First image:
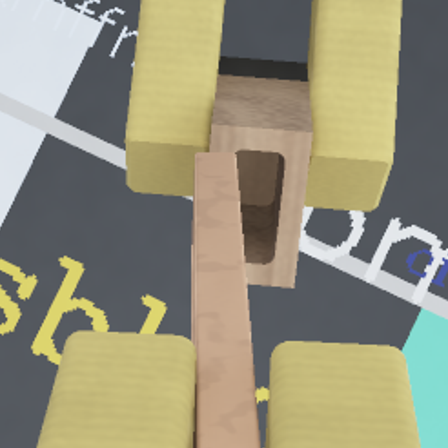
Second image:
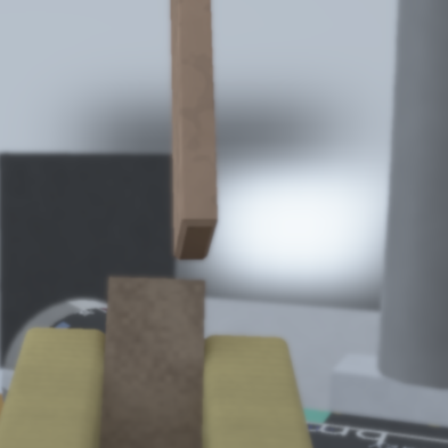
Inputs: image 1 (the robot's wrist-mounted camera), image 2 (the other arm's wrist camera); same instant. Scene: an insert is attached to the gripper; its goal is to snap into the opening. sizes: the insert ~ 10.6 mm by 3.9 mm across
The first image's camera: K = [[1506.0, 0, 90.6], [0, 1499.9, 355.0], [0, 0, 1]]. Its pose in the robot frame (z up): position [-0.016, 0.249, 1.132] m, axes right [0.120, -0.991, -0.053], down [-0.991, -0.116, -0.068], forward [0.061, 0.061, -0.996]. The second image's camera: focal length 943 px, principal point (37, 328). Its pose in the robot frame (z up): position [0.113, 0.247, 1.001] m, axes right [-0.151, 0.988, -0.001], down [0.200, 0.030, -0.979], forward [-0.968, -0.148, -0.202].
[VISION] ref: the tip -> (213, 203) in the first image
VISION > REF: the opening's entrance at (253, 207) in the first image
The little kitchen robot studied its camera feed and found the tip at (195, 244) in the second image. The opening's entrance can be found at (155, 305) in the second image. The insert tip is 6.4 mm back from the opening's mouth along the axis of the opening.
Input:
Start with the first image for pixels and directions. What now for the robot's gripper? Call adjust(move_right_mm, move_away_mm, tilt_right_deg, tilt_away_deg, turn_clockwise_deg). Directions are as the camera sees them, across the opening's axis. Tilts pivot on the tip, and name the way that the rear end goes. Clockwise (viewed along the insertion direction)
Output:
adjust(3.9, 2.6, -3, 0, 3)
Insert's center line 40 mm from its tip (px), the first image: (220, 394)
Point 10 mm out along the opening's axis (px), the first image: (252, 244)
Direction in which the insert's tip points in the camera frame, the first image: [0.06, -0.43, 0.90]
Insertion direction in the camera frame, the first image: [0.11, -0.43, 0.90]
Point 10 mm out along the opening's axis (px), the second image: (159, 222)
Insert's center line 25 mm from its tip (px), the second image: (190, 48)
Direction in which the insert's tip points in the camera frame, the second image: [-0.03, 0.95, -0.31]
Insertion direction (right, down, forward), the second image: [-0.07, 0.95, -0.30]
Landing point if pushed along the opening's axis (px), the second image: (193, 298)
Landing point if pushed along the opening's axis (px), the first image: (215, 181)
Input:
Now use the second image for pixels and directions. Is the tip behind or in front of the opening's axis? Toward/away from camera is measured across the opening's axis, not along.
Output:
In front
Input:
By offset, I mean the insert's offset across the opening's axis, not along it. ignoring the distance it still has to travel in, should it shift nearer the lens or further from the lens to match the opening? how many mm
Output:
further from the lens, 2.4 mm
